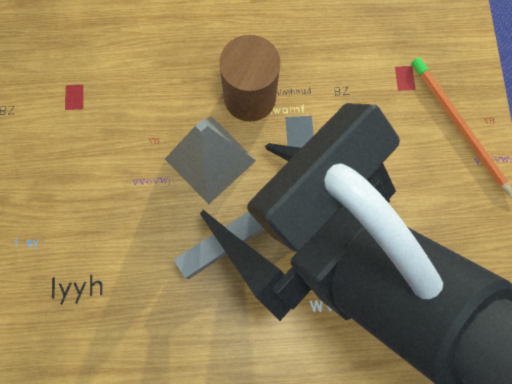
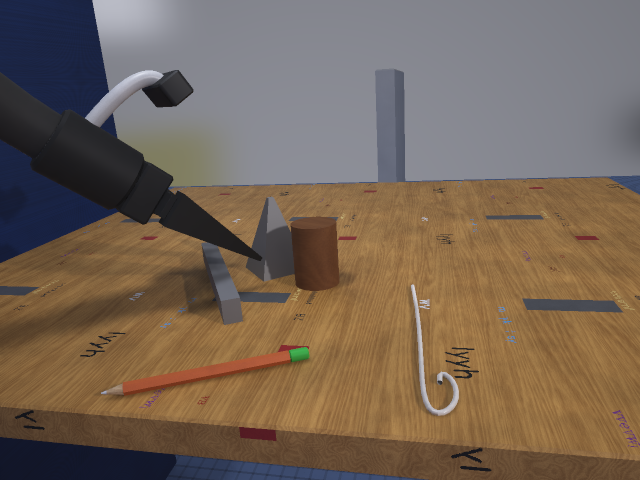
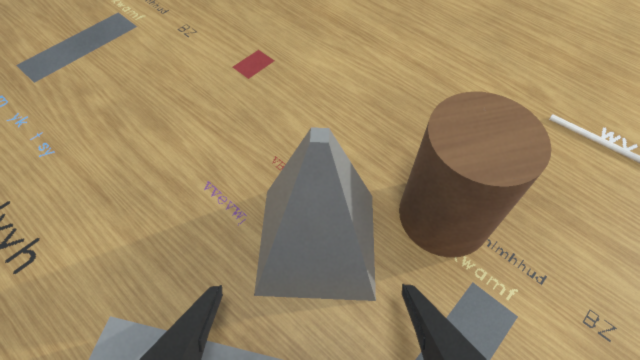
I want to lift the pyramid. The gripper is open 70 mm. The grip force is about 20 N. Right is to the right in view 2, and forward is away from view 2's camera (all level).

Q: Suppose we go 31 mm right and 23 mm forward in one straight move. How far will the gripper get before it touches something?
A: All the way
